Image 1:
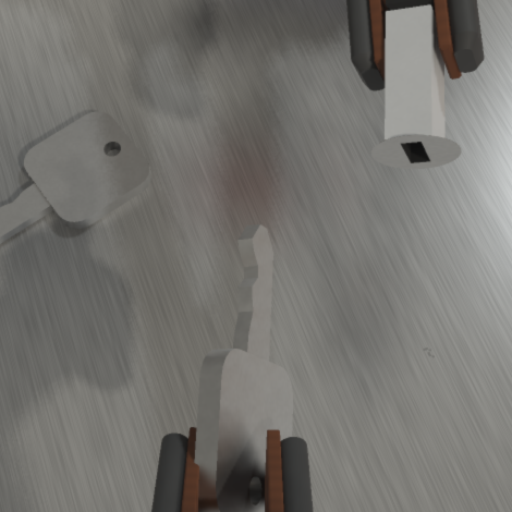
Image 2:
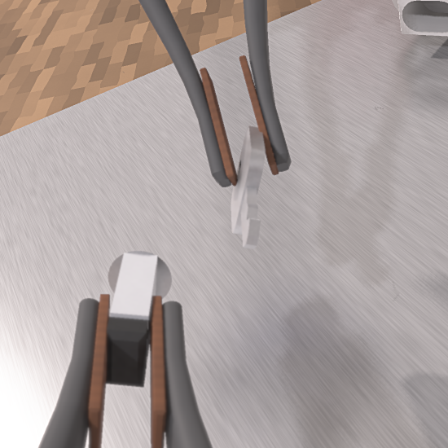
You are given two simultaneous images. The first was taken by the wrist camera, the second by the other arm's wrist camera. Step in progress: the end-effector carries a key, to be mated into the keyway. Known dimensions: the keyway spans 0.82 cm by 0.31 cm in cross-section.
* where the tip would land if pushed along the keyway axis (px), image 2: (254, 269)
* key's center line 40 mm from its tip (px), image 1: (244, 496)
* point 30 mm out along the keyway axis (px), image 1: (416, 347)
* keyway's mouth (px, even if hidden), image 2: (139, 278)
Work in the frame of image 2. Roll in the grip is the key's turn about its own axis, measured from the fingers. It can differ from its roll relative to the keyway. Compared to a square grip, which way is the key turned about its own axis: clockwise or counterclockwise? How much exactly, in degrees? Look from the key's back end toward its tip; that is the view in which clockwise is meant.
counterclockwise, 28°
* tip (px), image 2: (252, 240)
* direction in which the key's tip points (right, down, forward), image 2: [-0.11, 0.40, -0.91]
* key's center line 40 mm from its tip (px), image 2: (245, 167)
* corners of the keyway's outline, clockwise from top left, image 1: (400, 143), (421, 141), (431, 161), (410, 163)
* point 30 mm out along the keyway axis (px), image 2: (151, 213)
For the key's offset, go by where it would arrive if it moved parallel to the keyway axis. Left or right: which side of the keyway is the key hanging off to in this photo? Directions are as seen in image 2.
right
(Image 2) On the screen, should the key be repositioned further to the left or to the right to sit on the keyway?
It should be repositioned further to the left.
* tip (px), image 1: (256, 227)
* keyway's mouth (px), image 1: (415, 152)
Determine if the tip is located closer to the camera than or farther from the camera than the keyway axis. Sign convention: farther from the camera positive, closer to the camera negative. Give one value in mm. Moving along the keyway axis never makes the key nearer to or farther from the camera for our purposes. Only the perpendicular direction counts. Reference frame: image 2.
-4
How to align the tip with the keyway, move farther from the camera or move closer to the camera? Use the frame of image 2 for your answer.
farther
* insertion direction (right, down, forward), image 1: [0.05, -0.96, 0.28]
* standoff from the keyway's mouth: 12 mm
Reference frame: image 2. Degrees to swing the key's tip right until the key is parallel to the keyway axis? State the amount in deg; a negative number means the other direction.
0
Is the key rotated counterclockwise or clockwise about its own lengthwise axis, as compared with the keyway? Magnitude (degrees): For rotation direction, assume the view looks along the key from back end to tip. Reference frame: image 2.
counterclockwise, 7°
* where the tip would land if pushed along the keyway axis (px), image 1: (260, 155)
